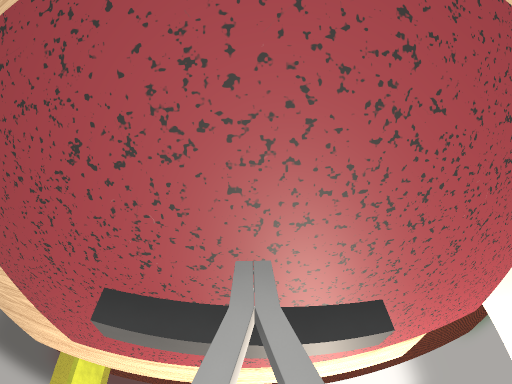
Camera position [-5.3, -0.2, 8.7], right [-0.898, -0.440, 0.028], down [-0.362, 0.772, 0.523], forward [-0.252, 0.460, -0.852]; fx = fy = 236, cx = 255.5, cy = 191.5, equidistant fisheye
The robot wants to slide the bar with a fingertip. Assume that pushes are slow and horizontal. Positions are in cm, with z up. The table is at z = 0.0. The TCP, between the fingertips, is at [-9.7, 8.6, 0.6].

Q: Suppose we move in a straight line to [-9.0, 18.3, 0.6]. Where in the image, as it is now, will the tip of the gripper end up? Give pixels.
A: [193, 333]

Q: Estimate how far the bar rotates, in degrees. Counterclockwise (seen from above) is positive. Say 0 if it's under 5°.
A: 24

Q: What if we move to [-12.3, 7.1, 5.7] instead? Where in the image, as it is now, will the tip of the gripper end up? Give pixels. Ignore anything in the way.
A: [330, 354]

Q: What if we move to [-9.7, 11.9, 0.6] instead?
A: [230, 300]
